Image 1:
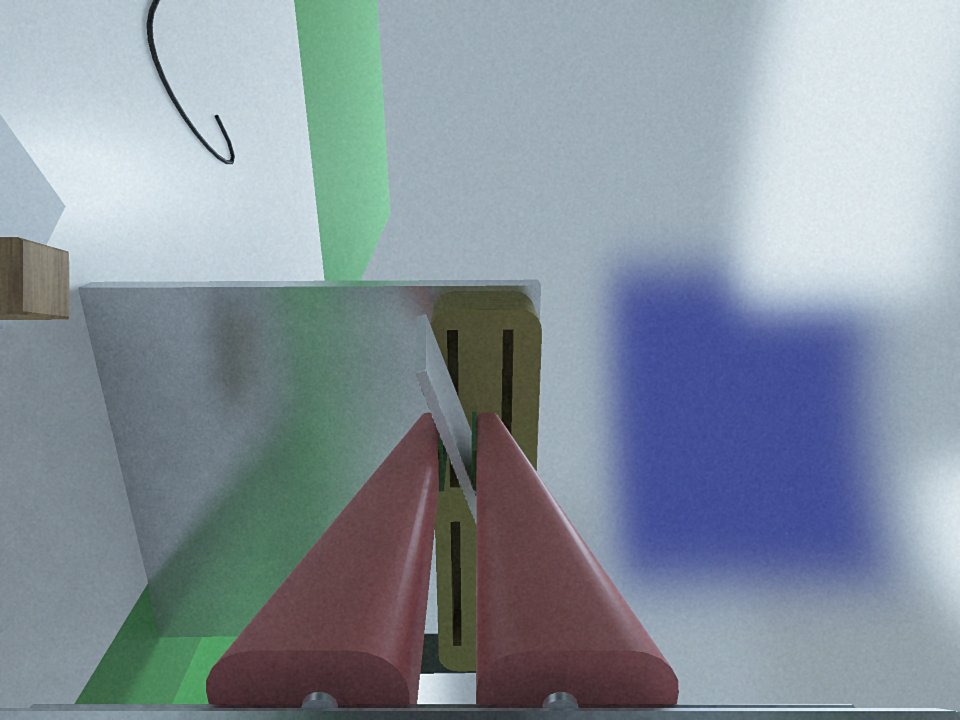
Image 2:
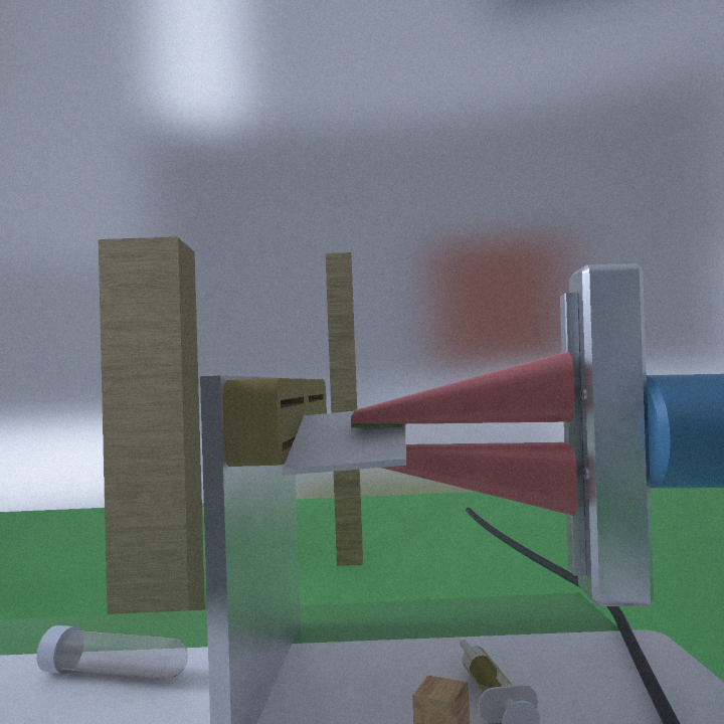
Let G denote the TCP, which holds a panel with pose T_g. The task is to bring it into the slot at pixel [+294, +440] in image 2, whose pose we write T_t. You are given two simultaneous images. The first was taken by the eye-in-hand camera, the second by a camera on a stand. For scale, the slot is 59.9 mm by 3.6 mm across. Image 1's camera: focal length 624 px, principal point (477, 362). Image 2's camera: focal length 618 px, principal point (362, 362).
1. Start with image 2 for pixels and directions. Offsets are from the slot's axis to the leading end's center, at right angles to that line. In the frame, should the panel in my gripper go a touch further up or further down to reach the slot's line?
up
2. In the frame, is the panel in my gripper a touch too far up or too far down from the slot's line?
down
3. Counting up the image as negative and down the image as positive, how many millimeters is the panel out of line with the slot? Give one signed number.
+0.9 mm
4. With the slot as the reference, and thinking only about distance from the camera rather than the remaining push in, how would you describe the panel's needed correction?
Further from the camera
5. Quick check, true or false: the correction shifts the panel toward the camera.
False
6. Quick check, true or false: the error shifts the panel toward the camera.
True
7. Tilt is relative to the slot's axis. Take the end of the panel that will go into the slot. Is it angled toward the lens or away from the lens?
Away from the lens
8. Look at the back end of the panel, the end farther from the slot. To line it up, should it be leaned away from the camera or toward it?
Away
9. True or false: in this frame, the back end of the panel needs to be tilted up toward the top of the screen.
False
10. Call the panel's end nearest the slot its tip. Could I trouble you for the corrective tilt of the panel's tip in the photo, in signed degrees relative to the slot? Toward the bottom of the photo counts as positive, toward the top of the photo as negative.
-3°
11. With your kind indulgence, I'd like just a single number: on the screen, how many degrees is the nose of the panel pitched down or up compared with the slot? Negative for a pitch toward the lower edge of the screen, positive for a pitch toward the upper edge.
-3°
